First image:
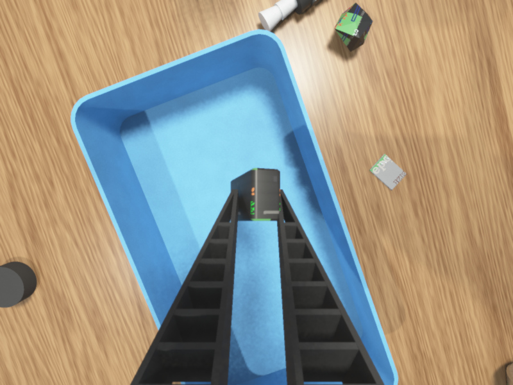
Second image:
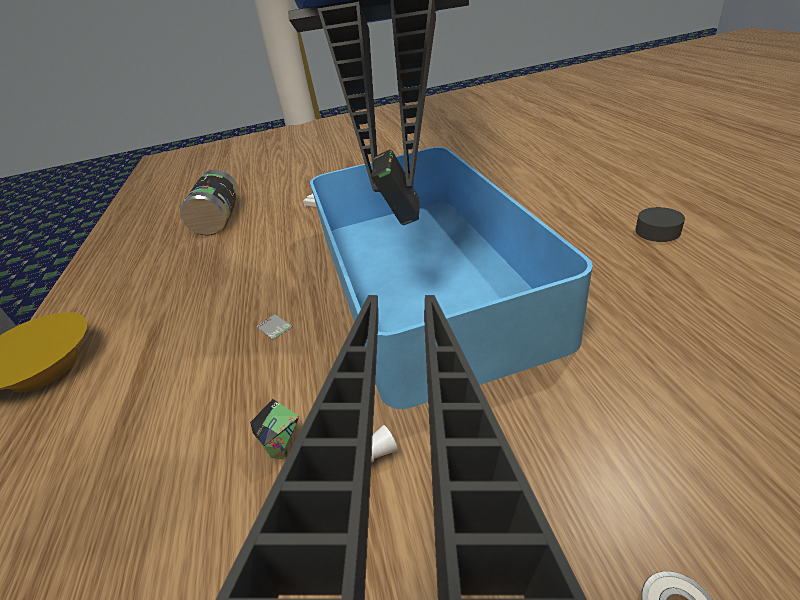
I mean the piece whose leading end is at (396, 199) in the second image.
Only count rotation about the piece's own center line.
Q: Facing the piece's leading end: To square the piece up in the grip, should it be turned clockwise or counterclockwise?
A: clockwise
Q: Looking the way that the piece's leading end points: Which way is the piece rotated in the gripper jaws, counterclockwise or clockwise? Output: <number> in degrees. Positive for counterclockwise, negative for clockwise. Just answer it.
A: -19
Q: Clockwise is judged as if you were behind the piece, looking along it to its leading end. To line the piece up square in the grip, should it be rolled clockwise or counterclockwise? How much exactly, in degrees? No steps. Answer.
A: 19 deg counterclockwise
